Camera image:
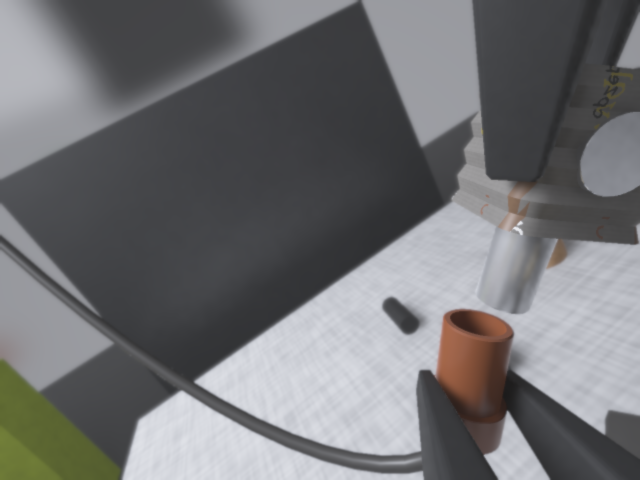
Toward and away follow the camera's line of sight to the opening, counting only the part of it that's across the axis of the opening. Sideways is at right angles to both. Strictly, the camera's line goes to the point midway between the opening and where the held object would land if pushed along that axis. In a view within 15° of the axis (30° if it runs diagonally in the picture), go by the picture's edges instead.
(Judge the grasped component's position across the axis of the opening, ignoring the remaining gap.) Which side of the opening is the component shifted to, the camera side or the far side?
The camera side, 2.9 mm.

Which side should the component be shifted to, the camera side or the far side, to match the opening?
The far side, 2.9 mm.

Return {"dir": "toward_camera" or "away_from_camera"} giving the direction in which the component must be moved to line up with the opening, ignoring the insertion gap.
{"dir": "away_from_camera"}

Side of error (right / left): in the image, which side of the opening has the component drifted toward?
Right

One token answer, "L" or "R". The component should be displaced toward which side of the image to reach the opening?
L

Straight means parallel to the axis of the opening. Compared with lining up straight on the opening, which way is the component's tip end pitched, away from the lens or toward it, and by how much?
Away from the lens, 3.2°

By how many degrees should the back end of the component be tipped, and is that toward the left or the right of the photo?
7.2°, toward the left.

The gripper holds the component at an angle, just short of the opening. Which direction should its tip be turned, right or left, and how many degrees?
Right, 7.2 degrees

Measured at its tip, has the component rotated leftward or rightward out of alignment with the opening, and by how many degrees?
Leftward, 7.2°
